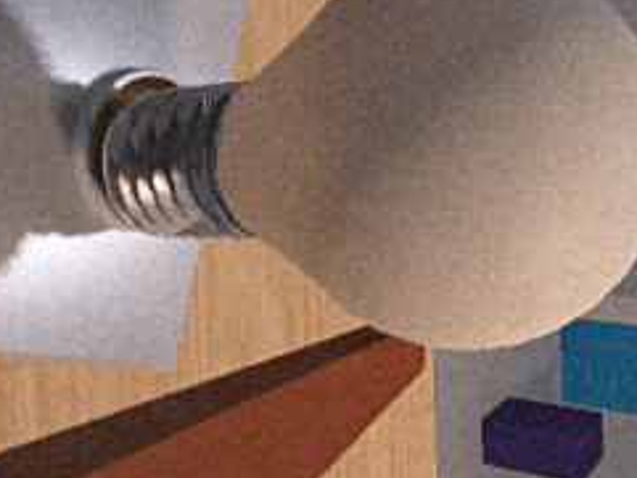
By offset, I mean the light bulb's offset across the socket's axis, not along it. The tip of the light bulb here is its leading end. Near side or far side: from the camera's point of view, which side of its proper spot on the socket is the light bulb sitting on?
Near side
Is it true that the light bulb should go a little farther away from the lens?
Yes
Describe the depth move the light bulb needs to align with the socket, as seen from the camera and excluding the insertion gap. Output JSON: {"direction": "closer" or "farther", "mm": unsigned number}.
{"direction": "farther", "mm": 4}
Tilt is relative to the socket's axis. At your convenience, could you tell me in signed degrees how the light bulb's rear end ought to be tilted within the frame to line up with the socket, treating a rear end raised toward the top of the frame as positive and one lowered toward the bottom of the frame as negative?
-3°
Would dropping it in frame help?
No
